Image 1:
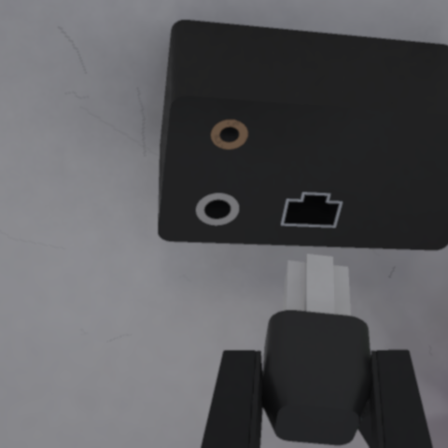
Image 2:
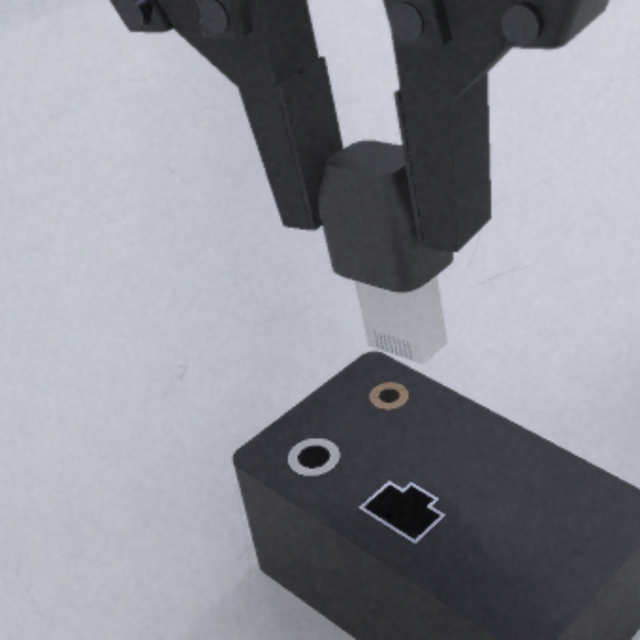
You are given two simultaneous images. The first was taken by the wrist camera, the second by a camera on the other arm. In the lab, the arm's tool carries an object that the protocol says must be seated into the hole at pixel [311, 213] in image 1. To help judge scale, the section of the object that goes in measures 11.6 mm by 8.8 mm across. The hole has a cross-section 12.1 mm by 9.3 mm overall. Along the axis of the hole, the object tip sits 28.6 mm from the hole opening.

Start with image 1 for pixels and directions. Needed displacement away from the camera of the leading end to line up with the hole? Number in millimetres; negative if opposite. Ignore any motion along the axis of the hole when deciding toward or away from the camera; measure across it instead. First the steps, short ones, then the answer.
Image 1: leading end at [315, 275], hole at [311, 213]
Image 2: leading end at [407, 346], hole at [401, 511]
Let g be the gap along the axis, d the offset away from image 1's camera, and s the offset to the right in image 1
s ≈ -1.7 mm
In image 1 it looks 11.7 mm out along the axis: 0.69 g + 0.72 d = 11.7
In image 2 it looks 26.8 mm out along the axis: 0.66 g - 0.68 d - 0.33 s = 26.8
Solving: g = 28.4 mm, d = -11.0 mm
So: +11.0

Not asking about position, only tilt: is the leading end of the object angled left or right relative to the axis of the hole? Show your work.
Leading end at [315, 275]
30 mm back along its center line: [316, 409]
If it were straight, that would be at [342, 412]
The difference has a component of 25.0 px left
At about 6.19 px/mm, that's 25.0 / 6.19 = 4.0 mm
Its rear end leans asin(4.0 / 30) = 8° that way, so its leading end points right
So: right

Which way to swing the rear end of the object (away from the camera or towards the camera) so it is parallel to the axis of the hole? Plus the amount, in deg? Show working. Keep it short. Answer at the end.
If it were straight, the object would be seen about 48° from end-on
It's seen about 45° from end-on
Its rear end leans 48 - 45 = 3° towards the camera, so its leading end points away from the camera
So: away, 3 degrees
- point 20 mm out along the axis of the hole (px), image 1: [324, 278]
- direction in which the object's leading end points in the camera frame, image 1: [0.00, -0.55, 0.84]
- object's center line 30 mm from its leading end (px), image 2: [376, 175]
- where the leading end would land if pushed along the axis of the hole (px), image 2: [416, 465]
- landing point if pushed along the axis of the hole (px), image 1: [297, 179]

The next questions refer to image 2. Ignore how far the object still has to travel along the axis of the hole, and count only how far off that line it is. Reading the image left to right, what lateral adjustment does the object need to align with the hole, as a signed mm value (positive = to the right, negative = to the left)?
-3.2 mm
